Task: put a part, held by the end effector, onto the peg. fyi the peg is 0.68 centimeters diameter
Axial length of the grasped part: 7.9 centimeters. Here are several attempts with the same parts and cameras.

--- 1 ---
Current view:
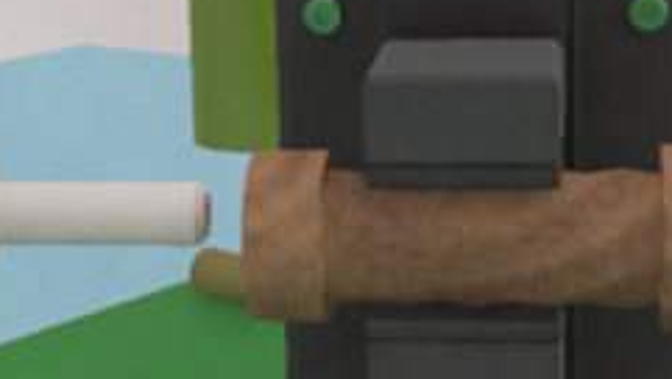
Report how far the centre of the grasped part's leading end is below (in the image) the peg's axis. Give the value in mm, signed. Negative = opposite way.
2.3
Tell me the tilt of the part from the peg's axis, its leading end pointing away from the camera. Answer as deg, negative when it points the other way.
0
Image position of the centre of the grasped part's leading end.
(254, 235)

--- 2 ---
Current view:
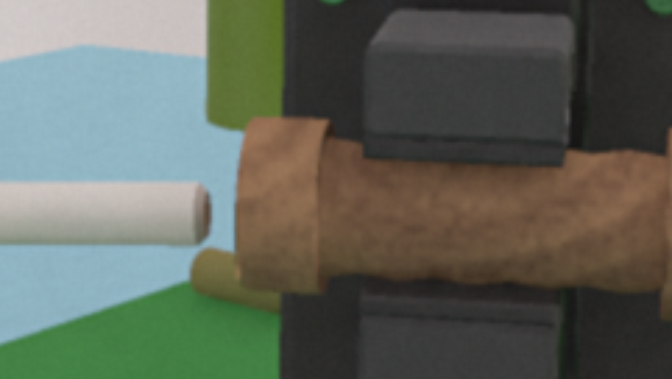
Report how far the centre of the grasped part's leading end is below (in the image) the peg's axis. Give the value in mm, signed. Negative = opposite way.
-1.2
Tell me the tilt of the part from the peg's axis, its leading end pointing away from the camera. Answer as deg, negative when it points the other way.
0
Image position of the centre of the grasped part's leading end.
(249, 203)

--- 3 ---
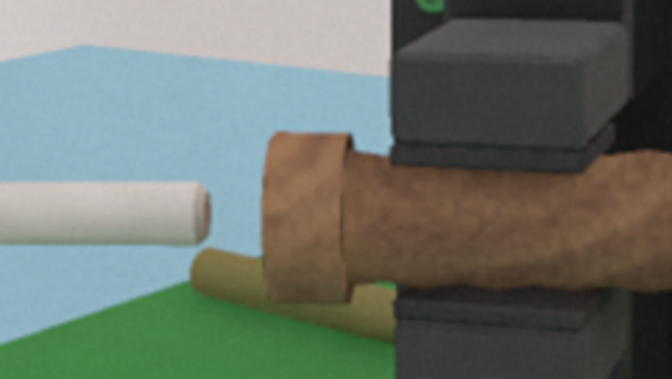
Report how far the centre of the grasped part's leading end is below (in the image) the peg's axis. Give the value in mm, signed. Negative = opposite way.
0.3
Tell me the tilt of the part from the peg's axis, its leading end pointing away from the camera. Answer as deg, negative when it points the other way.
0
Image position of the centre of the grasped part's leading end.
(273, 217)

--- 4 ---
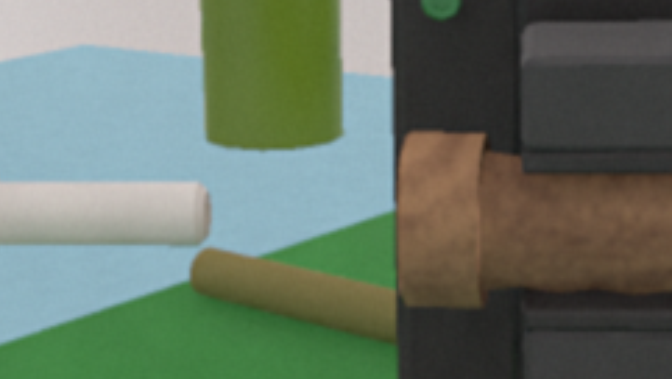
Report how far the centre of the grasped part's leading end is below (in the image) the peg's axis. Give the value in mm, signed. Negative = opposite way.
0.4
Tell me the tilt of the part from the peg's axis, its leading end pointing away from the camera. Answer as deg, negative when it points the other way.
3
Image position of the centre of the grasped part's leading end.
(407, 219)

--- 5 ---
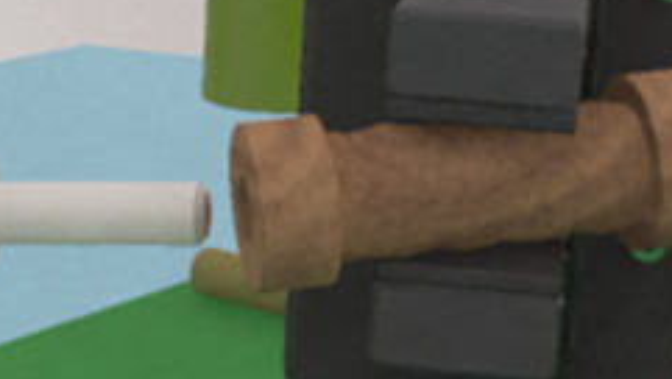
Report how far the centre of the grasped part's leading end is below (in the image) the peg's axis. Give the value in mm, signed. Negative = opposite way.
-0.7
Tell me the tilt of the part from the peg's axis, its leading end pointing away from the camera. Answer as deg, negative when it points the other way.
-19
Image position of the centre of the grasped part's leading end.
(245, 208)

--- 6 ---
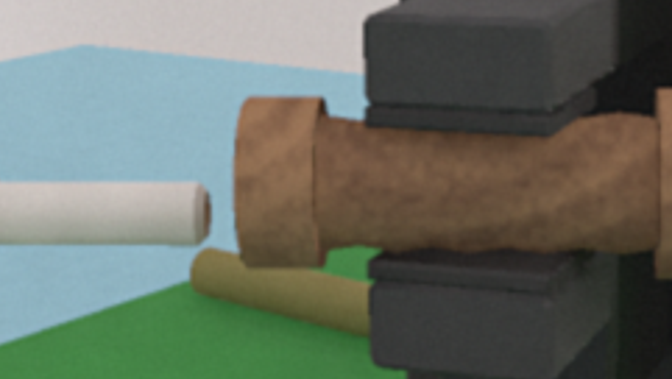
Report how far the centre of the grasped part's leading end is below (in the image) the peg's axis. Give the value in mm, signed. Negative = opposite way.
-3.4
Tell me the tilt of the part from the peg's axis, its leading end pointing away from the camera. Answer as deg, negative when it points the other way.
0
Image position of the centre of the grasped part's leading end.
(246, 182)

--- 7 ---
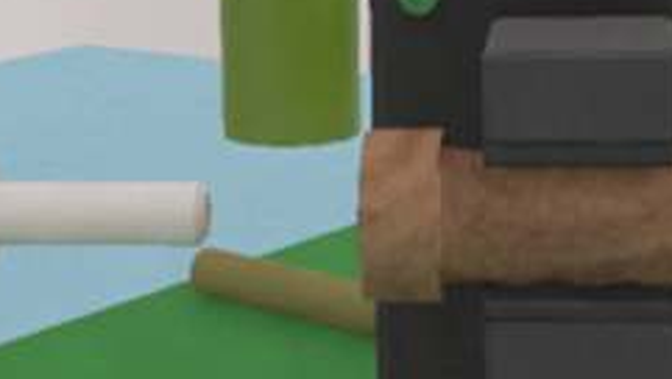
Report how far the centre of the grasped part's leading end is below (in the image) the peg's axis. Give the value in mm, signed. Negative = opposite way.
0.0
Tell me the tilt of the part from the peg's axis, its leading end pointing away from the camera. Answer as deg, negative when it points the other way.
0
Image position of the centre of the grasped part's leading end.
(366, 215)

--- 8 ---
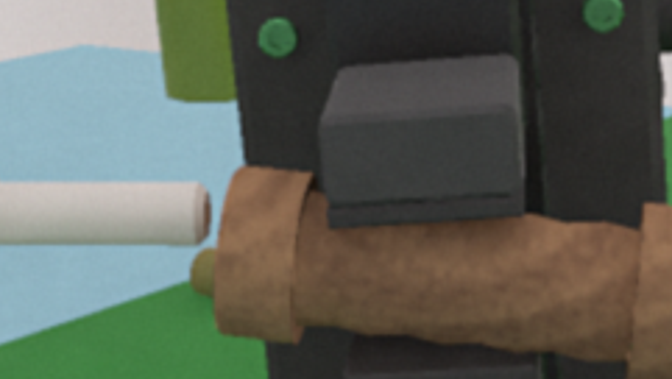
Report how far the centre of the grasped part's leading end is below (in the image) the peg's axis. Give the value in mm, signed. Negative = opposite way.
3.8
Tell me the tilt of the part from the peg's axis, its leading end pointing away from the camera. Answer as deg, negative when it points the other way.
0
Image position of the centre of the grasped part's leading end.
(230, 250)
